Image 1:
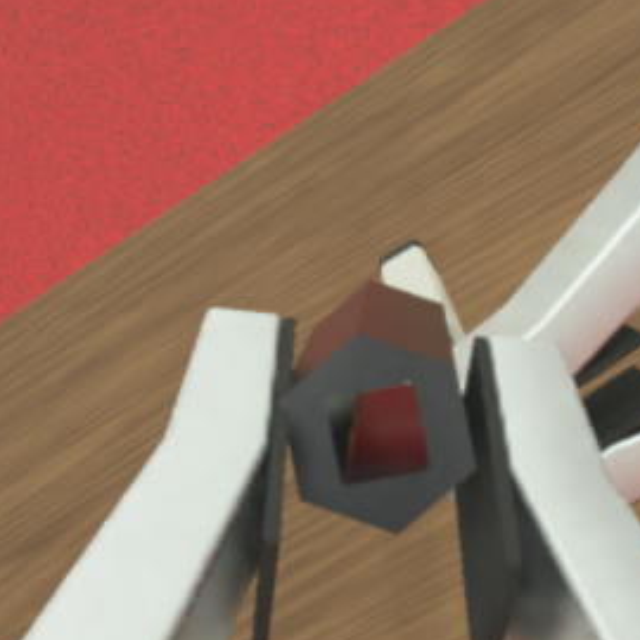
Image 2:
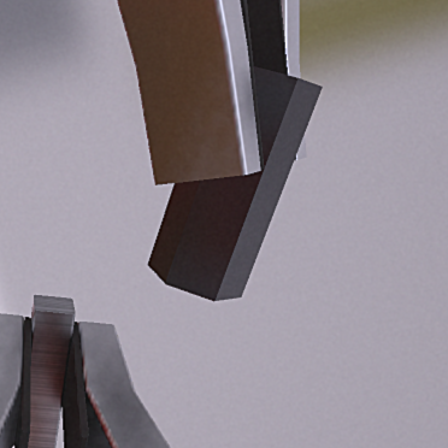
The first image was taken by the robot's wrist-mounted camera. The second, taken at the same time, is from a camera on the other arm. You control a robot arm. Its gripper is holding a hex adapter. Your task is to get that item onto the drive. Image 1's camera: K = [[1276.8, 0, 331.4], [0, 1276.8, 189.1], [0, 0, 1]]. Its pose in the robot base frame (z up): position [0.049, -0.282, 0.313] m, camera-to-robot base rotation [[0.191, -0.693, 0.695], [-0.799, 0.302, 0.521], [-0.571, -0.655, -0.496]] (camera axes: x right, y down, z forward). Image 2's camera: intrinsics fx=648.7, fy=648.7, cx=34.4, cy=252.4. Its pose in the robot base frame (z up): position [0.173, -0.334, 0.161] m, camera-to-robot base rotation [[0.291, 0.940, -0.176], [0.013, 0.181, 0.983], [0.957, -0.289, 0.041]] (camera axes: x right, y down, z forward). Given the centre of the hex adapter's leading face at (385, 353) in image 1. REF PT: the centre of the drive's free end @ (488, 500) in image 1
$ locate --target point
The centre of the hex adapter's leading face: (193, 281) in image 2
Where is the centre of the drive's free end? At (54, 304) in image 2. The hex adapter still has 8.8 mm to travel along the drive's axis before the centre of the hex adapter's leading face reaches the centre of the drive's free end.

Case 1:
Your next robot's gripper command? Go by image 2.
Tilt the hex adapter's back end 8° left and 2° closer to the camera, pivoting on its leading end. Turn it 20° counterclockwise, as seen from its back end. Shift the hex adapter 30.8 mm left and 7.0 mm closer to the camera. Then guide it straight on.
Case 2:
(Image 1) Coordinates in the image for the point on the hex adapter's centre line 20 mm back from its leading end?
(382, 381)
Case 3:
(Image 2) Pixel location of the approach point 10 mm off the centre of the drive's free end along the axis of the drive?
(59, 264)
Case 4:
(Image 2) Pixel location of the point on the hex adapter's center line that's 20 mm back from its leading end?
(222, 200)
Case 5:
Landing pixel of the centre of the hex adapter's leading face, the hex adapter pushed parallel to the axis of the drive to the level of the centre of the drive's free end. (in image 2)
(186, 316)
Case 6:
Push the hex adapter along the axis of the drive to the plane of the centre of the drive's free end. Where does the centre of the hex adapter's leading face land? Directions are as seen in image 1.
(381, 336)
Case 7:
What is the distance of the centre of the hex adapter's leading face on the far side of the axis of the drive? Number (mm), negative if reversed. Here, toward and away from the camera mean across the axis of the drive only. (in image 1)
-30.3
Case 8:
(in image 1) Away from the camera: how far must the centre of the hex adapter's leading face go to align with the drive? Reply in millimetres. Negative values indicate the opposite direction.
30.3
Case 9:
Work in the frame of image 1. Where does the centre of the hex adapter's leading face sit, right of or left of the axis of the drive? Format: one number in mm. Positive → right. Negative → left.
-8.8
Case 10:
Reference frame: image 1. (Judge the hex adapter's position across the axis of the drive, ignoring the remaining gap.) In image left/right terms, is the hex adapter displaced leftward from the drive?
Yes
